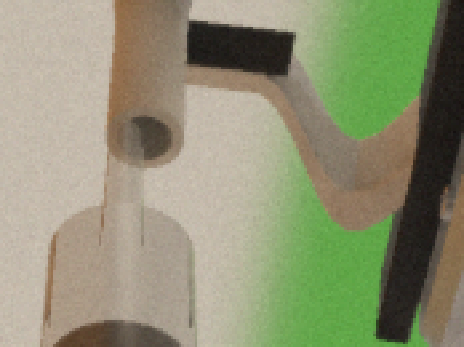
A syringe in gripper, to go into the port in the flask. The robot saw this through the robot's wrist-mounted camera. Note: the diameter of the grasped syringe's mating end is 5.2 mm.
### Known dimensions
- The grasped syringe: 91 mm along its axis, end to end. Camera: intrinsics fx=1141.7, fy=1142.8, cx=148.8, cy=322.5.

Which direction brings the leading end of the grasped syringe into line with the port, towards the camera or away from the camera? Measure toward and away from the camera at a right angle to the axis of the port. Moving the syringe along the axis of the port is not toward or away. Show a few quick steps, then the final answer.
Tip at (125, 133), port at (144, 138)
Gap along the axis ≈ 2.1 mm
Pushed straight in, it lands at (126, 123)
Its miss has a component of 14.3 px towards the camera
Scale that way ≈ 6.08 px/mm
Offset = 14.3 / 6.08 = 2.4 mm
Final answer: Away

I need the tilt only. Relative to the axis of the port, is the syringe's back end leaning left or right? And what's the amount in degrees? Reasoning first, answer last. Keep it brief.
Tip at (125, 133)
30 mm back along its center line: (120, 304)
If it were straight, that would be at (112, 310)
The difference has a component of 7.5 px right
At about 9.16 px/mm, that's 7.5 / 9.16 = 0.8 mm
Its back end leans asin(0.8 / 30) = 2° that way, so its tip points left
Final answer: Right, 2°

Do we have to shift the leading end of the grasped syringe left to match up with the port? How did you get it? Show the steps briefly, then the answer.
Tip at (125, 133), port at (144, 138)
Gap along the axis ≈ 2.1 mm
Pushed straight in, it lands at (126, 123)
Its miss has a component of 19.5 px left
Scale that way ≈ 7.77 px/mm
Offset = 19.5 / 7.77 = 2.5 mm
Final answer: No

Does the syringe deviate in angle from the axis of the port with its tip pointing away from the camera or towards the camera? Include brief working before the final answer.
If it were straight, the syringe would be seen about 40° from end-on
It's seen about 38° from end-on
Its back end leans 40 - 38 = 2° towards the camera, so its tip points away from the camera
Final answer: Away
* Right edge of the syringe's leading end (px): (141, 134)
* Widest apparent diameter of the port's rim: 56 px
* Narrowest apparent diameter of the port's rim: 43 px
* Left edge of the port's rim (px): (116, 136)
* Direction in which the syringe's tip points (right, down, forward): [0.00, -0.73, 0.68]
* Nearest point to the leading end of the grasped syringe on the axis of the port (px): (144, 149)
